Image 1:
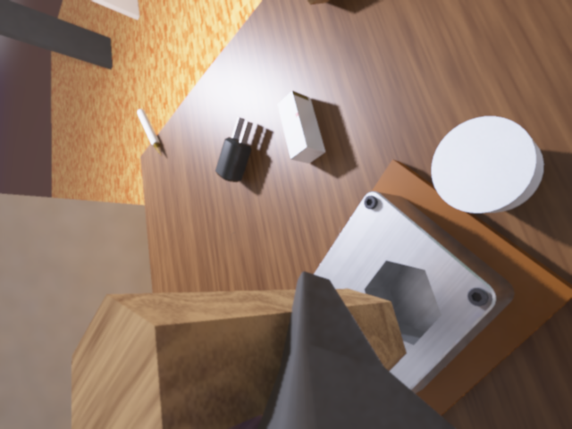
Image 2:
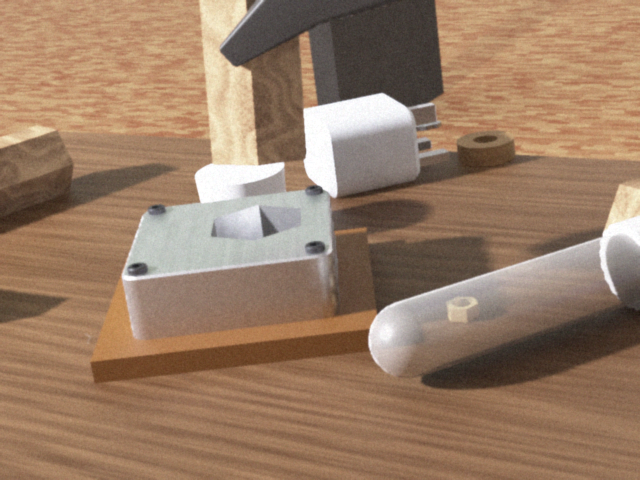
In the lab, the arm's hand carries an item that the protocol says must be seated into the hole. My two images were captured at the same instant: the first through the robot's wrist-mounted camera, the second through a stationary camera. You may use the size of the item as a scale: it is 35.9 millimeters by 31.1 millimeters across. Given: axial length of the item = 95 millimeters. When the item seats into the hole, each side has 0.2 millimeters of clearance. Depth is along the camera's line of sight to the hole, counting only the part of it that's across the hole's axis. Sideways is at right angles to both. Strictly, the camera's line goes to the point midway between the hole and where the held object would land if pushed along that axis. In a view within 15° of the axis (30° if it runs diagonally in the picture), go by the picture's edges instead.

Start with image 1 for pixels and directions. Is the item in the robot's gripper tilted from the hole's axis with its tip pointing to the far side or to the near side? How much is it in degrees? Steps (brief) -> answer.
If it were straight, the item would be seen about 38° from end-on
It's seen about 28° from end-on
Its back end leans 38 - 28 = 10° to the near side, so its tip points to the far side
=> far side, 10°
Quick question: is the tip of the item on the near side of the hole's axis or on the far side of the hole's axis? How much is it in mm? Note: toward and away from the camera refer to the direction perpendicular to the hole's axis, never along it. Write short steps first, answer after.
Image 1: tip at (360, 335), hole at (399, 301)
Image 2: tip at (260, 158), hole at (256, 222)
Let g be the gap along the axis, d the offset away from image 1's camera, and s the offset downward in image 1
s ≈ 9.1 mm
In image 1 it looks 17.0 mm out along the axis: 0.51 g + 0.86 d - 0.05 s = 17.0
In image 2 it looks 21.1 mm out along the axis: 0.94 g - 0.27 d - 0.19 s = 21.1
Solving: g = 25.7 mm, d = 5.0 mm
=> far side, 5.0 mm
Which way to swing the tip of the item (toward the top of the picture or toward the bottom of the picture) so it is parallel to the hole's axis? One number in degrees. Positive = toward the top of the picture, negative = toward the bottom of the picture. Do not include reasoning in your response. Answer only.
1
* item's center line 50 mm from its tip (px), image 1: (275, 355)
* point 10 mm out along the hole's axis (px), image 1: (386, 303)
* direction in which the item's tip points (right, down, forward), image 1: [0.63, 0.15, 0.77]
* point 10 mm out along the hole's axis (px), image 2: (252, 195)
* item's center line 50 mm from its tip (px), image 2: (249, 8)
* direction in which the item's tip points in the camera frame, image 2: [0.06, 0.98, 0.20]
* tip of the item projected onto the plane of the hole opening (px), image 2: (271, 228)
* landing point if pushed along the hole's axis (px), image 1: (396, 325)
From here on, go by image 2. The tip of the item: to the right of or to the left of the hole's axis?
right
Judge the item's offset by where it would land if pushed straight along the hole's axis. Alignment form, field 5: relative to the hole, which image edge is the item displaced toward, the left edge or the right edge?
Right edge
